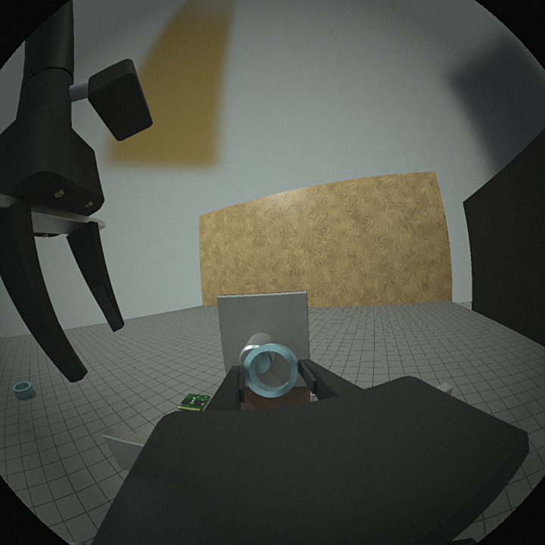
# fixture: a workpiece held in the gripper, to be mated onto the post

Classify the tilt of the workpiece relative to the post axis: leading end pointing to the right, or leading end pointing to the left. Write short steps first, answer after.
Leading end at [273, 368]
10 mm back along its center line: [270, 370]
If it were straight, that would be at [272, 374]
The difference has a component of 3.0 px to the left
At about 1.58 px/mm, that's 3.0 / 1.58 = 1.9 mm
Its back end leans asin(1.9 / 10) = 11° that way, so its leading end points to the right
Final answer: right
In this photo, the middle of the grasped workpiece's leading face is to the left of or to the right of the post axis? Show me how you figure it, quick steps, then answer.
Leading end at [273, 368], post at [255, 361]
Gap along the axis ≈ 5.1 mm
Pushed straight on, it lands at [274, 365]
Its miss has a component of 19.4 px to the right
Scale that way ≈ 1.43 px/mm
Offset = 19.4 / 1.43 = 13.6 mm
Final answer: right
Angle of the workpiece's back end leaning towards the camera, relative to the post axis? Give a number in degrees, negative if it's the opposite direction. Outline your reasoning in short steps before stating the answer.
Leading end at [273, 368]
10 mm back along its center line: [270, 370]
If it were straight, that would be at [272, 374]
The difference has a component of 3.0 px nearer to the camera
At about 1.36 px/mm, that's 3.0 / 1.36 = 2.2 mm
Its back end leans asin(2.2 / 10) = 13° that way, so its leading end points further from the camera
Final answer: 13
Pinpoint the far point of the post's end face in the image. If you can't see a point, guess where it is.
[250, 373]
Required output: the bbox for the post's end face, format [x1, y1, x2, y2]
[240, 348, 270, 374]
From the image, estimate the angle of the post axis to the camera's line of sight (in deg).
26°
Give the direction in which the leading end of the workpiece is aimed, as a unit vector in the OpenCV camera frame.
[0.21, 0.27, 0.94]
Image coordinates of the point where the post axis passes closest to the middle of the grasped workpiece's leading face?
[253, 364]
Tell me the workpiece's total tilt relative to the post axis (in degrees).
17°
